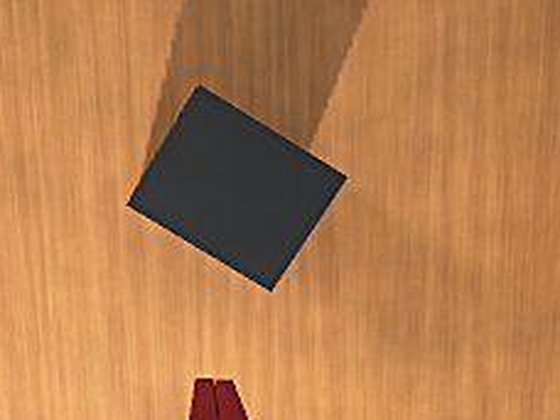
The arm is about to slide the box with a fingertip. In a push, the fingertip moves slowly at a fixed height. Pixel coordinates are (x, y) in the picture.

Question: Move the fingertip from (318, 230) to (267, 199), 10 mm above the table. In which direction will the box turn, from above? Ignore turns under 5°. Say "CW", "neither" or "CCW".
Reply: neither
